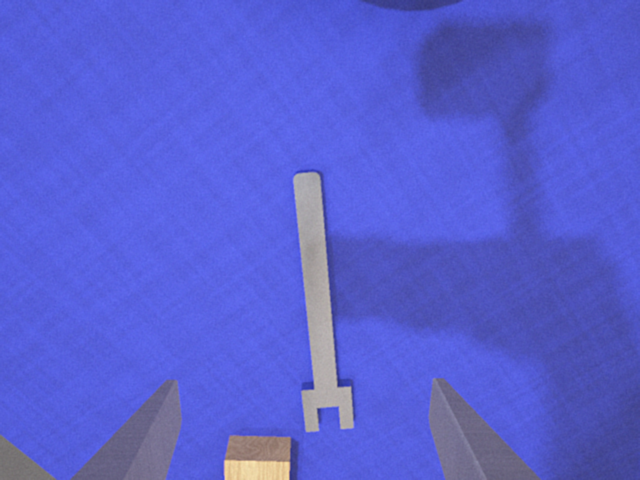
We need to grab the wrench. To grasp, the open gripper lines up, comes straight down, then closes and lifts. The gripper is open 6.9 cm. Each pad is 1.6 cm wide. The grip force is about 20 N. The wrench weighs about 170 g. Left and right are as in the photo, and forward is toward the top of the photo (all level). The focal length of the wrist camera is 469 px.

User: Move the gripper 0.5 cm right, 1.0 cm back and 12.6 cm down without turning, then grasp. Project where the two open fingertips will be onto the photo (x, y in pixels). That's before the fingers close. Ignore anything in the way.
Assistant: (250, 258) and (379, 259)

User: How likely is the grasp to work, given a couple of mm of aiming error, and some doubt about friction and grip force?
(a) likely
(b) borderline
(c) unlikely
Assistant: c
